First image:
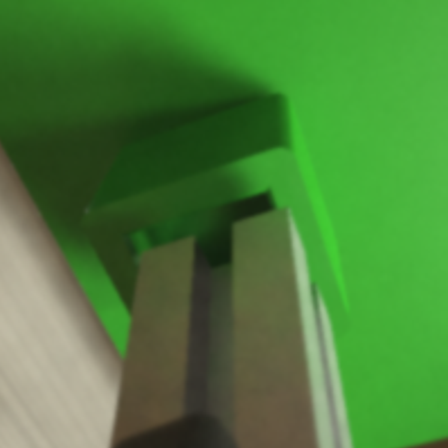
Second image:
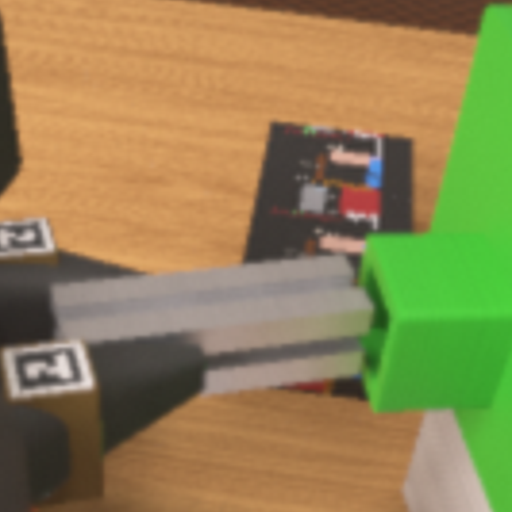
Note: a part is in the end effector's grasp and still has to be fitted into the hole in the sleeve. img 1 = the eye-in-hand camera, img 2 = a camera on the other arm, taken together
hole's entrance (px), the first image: (222, 277)
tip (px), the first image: (240, 288)
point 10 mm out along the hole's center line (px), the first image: (218, 313)
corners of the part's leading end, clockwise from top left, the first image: (141, 252), (287, 206), (329, 321), (200, 357)
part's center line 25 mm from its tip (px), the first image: (243, 422)
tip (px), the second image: (351, 314)
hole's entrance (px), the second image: (371, 324)
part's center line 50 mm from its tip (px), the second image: (139, 340)
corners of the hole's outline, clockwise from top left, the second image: (369, 263), (389, 319), (373, 385), (355, 329)
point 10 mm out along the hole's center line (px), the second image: (329, 325)
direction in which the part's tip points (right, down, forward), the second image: [0.97, -0.14, 0.21]
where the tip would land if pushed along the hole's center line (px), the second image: (373, 313)
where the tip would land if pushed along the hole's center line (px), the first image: (241, 270)

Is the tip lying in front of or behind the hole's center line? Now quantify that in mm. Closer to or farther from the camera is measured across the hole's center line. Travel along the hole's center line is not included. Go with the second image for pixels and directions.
in front, 2 mm

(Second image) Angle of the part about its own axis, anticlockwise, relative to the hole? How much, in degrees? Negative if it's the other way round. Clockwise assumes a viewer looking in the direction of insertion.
0

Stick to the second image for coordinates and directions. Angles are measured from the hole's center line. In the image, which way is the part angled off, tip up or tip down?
Tip up

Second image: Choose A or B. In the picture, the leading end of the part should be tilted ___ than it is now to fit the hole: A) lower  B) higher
A

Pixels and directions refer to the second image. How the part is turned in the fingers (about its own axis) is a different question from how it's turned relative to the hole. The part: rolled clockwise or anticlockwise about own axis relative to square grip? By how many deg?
clockwise, 7 degrees

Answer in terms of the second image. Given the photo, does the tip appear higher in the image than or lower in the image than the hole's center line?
higher

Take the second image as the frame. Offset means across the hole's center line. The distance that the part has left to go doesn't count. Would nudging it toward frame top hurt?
Yes

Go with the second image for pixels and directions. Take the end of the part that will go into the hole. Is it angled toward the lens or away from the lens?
Away from the lens

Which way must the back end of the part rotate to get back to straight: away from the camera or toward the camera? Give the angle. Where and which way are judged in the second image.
Away from the camera, 6°

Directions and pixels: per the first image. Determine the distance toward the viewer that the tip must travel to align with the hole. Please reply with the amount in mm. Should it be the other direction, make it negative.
-2

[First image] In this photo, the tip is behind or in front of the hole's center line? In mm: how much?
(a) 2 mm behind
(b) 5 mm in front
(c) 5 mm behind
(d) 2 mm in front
d
